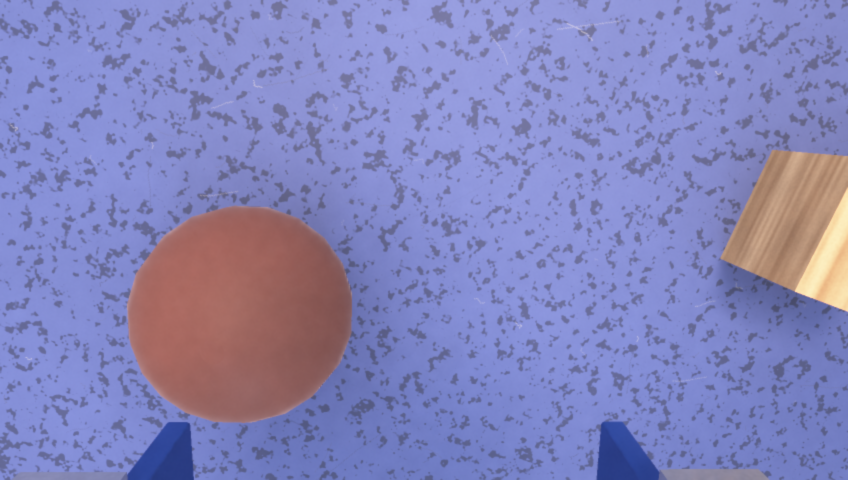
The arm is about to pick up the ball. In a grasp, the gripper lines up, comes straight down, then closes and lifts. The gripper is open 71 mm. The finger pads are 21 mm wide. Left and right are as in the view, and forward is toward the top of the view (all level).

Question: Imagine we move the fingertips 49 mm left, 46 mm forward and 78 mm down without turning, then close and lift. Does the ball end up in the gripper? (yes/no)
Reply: no

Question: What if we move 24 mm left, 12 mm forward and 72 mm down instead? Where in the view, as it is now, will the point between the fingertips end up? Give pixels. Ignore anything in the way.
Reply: [317, 292]

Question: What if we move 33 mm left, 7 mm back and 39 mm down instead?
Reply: [265, 407]

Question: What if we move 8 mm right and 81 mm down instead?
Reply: [424, 319]

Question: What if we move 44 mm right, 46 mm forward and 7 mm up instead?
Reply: [680, 226]
